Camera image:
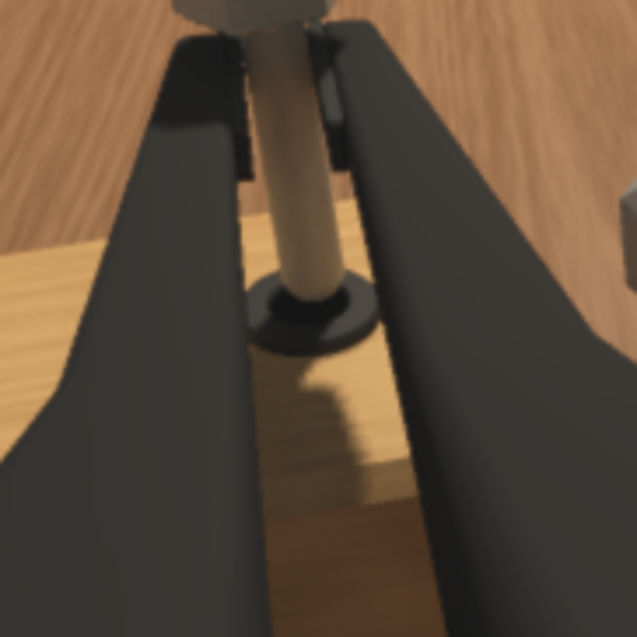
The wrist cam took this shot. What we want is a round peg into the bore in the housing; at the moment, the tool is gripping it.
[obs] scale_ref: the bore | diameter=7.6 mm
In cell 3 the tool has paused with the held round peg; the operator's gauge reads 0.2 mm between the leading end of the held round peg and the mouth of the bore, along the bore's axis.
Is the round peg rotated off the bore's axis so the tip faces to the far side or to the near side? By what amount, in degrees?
1.2 degrees to the far side
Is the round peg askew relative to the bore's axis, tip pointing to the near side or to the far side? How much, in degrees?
1.2 degrees to the far side
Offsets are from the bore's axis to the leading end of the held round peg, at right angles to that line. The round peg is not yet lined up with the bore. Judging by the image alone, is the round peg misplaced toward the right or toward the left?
Toward the right
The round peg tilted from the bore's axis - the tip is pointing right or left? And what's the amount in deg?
4.1 degrees right
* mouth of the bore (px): [308, 301]
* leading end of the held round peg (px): [316, 295]
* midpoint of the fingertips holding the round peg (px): [274, 44]
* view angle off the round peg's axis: 59.3 degrees
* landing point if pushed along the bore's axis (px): [317, 297]
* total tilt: 4.3 degrees
